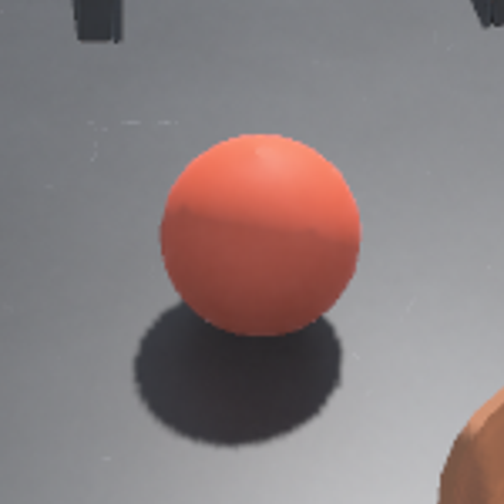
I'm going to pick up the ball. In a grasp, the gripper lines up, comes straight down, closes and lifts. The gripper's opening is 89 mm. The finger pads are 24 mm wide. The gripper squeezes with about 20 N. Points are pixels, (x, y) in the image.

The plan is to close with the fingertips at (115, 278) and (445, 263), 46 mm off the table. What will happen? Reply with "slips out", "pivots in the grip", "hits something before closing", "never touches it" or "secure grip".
never touches it
